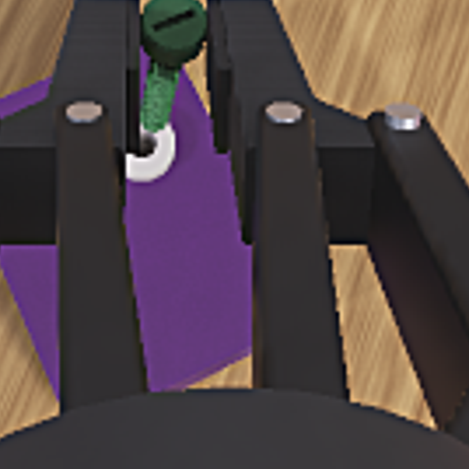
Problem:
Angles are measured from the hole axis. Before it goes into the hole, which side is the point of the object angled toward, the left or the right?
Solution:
It's angled toward the left.
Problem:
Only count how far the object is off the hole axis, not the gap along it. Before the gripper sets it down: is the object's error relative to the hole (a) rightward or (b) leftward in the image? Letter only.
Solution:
a
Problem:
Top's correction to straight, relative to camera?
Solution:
3° toward the camera.
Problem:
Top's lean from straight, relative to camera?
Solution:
3° away from the camera.
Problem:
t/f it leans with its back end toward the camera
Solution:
false
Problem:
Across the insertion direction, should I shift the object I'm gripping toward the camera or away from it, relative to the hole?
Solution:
I should shift it toward the camera.
